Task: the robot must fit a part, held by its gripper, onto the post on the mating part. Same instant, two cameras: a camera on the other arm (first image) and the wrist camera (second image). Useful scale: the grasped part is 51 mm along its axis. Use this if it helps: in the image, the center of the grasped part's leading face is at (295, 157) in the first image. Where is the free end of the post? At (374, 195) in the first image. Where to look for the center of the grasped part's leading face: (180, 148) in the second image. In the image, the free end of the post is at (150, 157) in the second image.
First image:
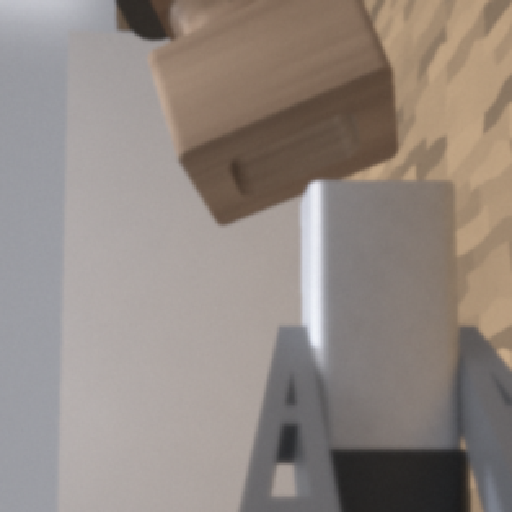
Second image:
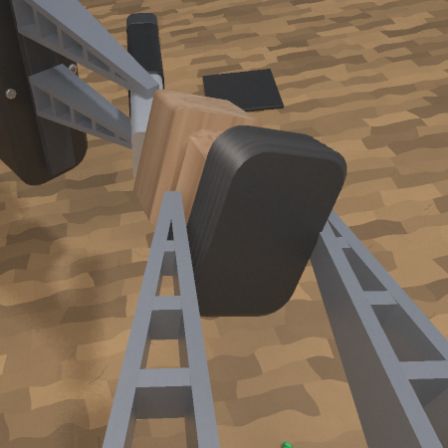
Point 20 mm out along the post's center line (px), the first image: (371, 54)
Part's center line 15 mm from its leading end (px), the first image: (266, 77)
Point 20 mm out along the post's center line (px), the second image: (153, 200)
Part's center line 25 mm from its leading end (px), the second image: (214, 185)
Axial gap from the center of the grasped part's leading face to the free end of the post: 9 mm
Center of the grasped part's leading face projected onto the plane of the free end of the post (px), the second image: (178, 130)
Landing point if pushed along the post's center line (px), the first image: (295, 215)

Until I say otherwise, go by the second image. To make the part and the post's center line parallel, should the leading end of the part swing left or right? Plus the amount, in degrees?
15° right

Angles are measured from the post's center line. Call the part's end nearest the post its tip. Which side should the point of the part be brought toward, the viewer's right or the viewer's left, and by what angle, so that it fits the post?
The viewer's right, 15°

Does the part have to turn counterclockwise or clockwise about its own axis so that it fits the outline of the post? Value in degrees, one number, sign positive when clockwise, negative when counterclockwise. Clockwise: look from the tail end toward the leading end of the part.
-16

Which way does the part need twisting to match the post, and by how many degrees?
Counterclockwise, 16°

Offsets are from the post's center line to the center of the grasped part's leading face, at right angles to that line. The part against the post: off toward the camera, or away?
toward the camera

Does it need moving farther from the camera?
Yes.

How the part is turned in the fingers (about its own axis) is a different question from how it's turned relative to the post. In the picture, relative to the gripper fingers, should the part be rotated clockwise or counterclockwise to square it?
It should be rotated counterclockwise.

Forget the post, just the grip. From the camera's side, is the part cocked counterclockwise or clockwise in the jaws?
clockwise

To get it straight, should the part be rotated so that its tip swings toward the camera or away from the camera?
Toward the camera

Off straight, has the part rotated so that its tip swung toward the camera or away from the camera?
Away from the camera

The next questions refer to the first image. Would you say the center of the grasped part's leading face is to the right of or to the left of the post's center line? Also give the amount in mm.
11 mm left

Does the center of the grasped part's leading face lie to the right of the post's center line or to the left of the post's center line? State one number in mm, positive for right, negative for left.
-11
